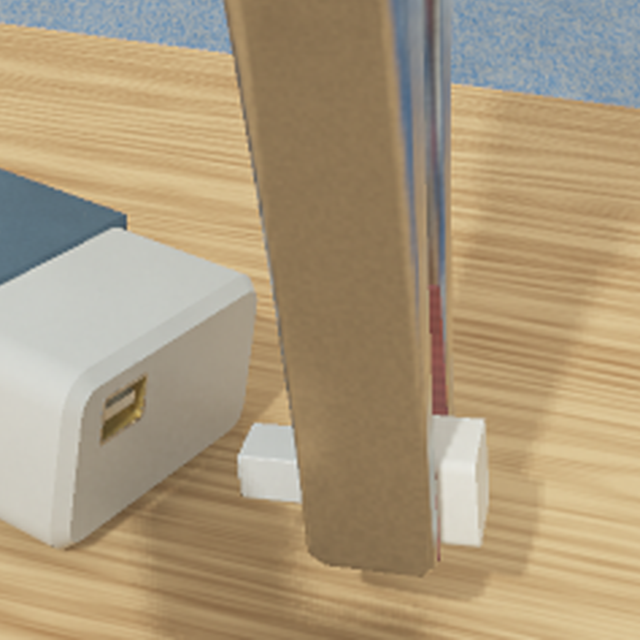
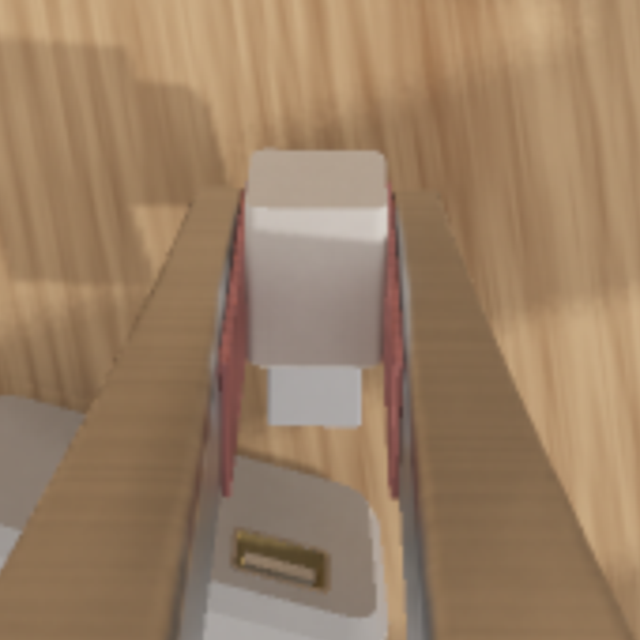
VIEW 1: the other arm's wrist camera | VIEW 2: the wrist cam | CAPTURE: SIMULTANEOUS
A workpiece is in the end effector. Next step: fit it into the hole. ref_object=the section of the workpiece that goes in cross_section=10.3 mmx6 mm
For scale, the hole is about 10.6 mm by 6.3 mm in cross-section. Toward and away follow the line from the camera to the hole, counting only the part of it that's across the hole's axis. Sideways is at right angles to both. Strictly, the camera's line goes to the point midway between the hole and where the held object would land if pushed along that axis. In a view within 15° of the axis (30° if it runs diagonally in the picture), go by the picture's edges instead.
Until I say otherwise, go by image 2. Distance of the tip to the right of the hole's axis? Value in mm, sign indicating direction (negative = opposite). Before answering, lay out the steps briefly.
Tip at (314, 408), hole at (281, 560)
Gap along the axis ≈ 18.4 mm
Pushed straight in, it lands at (267, 553)
Its miss has a component of 15.6 px to the left
Scale that way ≈ 8.85 px/mm
Offset = 15.6 / 8.85 = 1.8 mm
So: -1.8
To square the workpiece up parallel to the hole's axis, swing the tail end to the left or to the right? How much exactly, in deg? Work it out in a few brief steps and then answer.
Tip at (314, 408)
20 mm back along its center line: (316, 256)
If it were straight, that would be at (367, 244)
The difference has a component of 44.4 px to the left
At about 9.22 px/mm, that's 44.4 / 9.22 = 4.8 mm
Its tail end leans asin(4.8 / 20) = 14° that way, so its tip points to the right
So: Right, 14°
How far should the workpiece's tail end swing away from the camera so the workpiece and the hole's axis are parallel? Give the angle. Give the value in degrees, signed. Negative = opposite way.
15
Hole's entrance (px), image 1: (123, 408)
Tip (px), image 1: (247, 459)
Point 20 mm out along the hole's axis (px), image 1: (252, 466)
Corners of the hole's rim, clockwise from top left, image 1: (105, 401), (146, 375), (141, 414), (101, 442)
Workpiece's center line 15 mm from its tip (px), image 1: (362, 470)
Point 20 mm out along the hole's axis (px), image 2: (333, 401)
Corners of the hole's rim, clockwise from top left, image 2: (238, 530), (325, 553), (326, 591), (235, 566)
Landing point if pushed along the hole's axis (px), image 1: (130, 406)
